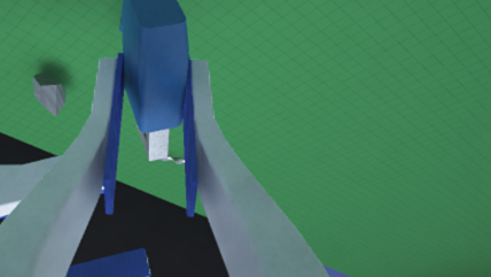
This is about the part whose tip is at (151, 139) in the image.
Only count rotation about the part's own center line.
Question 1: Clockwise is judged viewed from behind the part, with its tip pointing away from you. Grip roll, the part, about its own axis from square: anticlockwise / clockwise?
anticlockwise
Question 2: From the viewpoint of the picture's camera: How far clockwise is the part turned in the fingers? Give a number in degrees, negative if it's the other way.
-17
